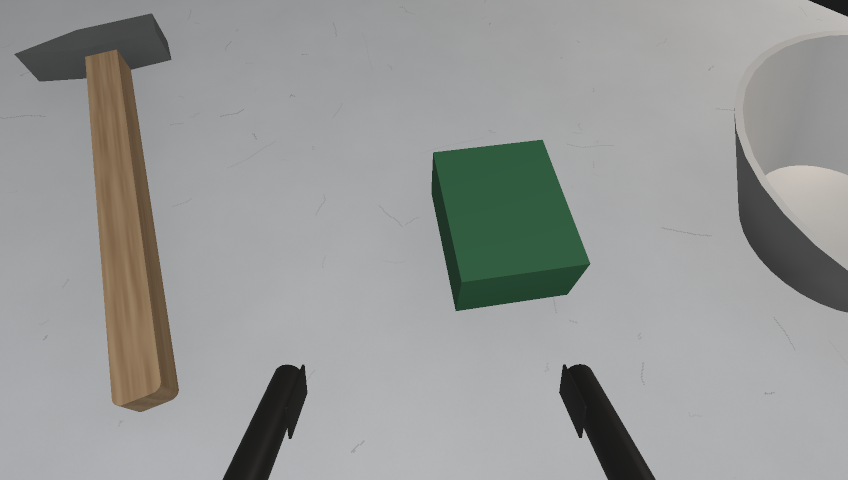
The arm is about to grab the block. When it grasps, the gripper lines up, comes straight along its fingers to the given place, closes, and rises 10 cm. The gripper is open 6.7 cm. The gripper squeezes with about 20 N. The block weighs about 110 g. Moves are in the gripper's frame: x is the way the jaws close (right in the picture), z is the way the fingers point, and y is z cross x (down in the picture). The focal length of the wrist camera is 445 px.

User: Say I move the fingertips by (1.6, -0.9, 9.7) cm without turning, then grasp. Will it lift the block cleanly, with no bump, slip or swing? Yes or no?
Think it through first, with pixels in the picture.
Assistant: Open fingertips: (389, 227) and (534, 227)
Their height above the table: 2.0 cm
Way in: a finger hits the block at (558, 256).
Answer: No

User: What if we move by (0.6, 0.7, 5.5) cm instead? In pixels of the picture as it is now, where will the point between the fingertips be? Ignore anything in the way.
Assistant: (443, 302)

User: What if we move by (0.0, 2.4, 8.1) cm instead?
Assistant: (427, 308)
